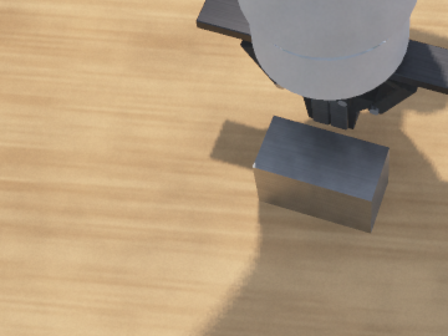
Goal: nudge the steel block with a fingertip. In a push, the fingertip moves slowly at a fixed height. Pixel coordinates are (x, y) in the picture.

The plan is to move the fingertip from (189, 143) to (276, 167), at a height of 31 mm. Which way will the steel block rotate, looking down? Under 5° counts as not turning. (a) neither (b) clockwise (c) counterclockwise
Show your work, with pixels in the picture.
In the picture, it goes mostly right.
The center of mass is at (322, 174). Projected to the push's height, it's at (321, 161).
The push's line passes below the center of mass.
Pushing right, below the center of mass, turns it counterclockwise.
Answer: c
